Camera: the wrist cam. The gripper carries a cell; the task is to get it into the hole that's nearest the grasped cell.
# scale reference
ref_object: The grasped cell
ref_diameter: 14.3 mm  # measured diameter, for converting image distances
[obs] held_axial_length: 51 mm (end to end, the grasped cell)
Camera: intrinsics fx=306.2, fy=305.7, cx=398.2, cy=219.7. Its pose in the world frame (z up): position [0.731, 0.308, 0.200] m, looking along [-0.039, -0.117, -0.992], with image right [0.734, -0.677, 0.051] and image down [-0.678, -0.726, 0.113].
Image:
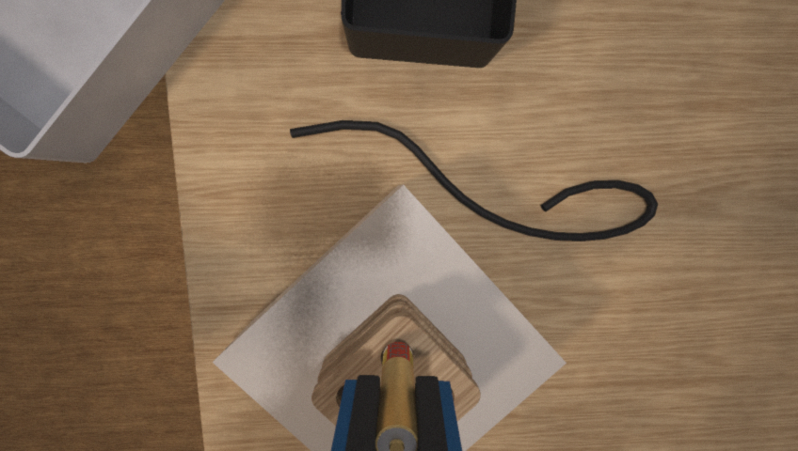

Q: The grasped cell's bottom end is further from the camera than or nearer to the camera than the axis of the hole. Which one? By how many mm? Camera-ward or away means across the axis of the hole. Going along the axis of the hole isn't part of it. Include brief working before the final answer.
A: Tip at [398, 354], hole at [397, 357]
Gap along the axis ≈ 4.0 mm
Pushed straight in, it lands at [397, 350]
Its miss has a component of 7.5 px nearer to the camera
Scale that way ≈ 1.87 px/mm
Offset = 7.5 / 1.87 = 4.0 mm
So: 4.0 mm nearer
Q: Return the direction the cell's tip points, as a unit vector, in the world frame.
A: [0.07, 0.00, -1.00]
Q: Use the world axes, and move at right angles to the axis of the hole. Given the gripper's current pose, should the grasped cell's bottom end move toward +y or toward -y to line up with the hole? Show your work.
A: Move to the right ≈ -0.3 mm, along [0.79, -0.62, 0.00]
Move further from the camera ≈ 4.0 mm, along [-0.62, -0.79, 0.00]
y: -0.3 × -0.62 + 4.0 × -0.79 = -3.0 mm
So: -y
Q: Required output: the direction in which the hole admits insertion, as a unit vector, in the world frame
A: [0.00, 0.00, -1.00]
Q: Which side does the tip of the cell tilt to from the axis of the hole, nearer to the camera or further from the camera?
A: nearer
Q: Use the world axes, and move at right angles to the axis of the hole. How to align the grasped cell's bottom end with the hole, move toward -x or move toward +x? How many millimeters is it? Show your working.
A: Move to the right ≈ -0.3 mm, along [0.79, -0.62, 0.00]
Move further from the camera ≈ 4.0 mm, along [-0.62, -0.79, 0.00]
x: -0.3 × 0.79 + 4.0 × -0.62 = -2.7 mm
So: 2.7 mm -x
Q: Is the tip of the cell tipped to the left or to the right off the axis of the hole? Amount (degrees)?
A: 3° right
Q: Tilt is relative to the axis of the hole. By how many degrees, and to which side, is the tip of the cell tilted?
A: 3° to the right
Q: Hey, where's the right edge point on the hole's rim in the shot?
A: [414, 356]
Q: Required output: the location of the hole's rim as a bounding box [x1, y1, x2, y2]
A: [380, 342, 414, 373]
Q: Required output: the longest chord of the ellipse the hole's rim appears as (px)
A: 34
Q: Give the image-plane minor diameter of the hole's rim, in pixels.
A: 32
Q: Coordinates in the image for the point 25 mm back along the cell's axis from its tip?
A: [397, 390]
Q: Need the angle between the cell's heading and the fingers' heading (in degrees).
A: 11
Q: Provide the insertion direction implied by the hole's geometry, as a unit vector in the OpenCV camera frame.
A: [-0.05, -0.11, 0.99]
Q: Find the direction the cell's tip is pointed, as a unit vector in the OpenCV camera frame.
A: [0.01, -0.16, 0.99]
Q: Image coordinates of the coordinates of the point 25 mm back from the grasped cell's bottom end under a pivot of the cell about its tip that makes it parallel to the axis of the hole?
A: [401, 388]
